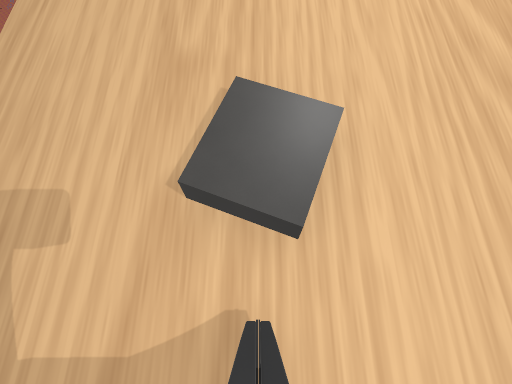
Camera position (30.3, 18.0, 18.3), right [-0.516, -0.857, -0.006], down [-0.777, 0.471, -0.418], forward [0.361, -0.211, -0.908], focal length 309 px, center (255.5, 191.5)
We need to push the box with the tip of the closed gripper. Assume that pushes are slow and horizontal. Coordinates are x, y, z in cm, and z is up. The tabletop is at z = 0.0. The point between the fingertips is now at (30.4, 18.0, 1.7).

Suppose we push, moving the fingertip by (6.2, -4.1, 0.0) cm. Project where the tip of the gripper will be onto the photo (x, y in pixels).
(263, 194)

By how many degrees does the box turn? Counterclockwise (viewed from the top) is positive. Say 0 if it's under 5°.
0

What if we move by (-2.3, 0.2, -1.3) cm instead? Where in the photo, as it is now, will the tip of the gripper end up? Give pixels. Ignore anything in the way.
(277, 379)

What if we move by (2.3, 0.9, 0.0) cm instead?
(220, 300)

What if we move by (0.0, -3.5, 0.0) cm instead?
(317, 294)

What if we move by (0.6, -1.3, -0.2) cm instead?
(274, 308)

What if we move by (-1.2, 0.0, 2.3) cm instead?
(273, 361)
